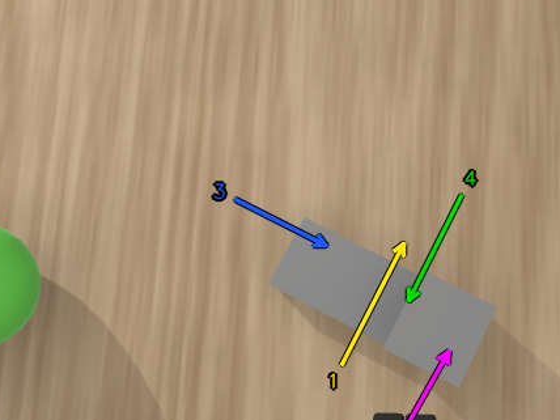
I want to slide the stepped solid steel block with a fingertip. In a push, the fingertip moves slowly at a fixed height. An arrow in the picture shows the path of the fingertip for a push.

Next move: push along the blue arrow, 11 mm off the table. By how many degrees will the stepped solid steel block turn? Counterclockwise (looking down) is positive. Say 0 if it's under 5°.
0
